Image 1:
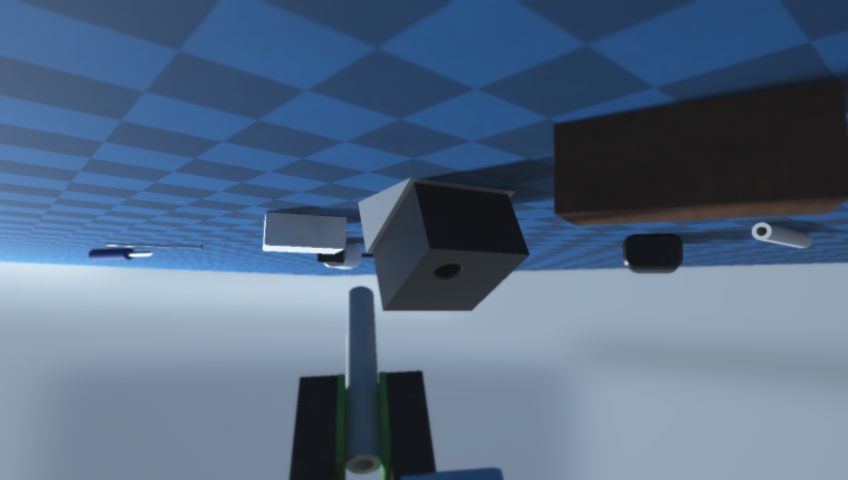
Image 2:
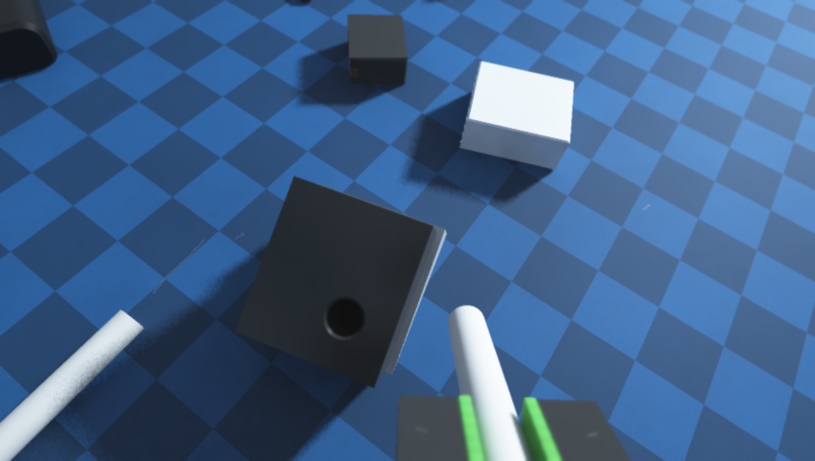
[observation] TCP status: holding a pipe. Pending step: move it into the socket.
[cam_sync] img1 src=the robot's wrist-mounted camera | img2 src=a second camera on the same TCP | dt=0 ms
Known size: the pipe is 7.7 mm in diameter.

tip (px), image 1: [360, 296]
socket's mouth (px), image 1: [447, 272]
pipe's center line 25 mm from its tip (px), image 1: [361, 364]
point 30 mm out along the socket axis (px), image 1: [472, 367]
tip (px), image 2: [465, 322]
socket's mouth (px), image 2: [344, 318]
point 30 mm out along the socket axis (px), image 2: [302, 338]
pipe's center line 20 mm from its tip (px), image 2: [480, 377]
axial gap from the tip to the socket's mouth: 3.8 mm
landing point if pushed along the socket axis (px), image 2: [465, 320]
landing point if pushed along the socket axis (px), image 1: [358, 284]

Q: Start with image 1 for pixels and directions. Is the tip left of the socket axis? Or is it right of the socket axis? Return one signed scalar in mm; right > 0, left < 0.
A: -26.6

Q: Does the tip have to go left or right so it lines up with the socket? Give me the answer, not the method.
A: right

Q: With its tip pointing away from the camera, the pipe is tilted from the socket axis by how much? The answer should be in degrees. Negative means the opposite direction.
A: 21

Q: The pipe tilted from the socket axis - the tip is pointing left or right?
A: right

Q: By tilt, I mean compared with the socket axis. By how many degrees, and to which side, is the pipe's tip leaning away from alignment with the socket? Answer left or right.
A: 3 degrees, right

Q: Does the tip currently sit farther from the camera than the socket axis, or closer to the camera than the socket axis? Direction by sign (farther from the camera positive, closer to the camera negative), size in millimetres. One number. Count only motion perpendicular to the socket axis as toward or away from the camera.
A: -3.4

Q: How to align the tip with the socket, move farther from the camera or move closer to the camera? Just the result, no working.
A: farther

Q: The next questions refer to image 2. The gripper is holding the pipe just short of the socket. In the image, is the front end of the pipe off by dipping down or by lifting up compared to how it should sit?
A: up

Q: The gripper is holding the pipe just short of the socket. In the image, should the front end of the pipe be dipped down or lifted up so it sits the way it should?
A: down
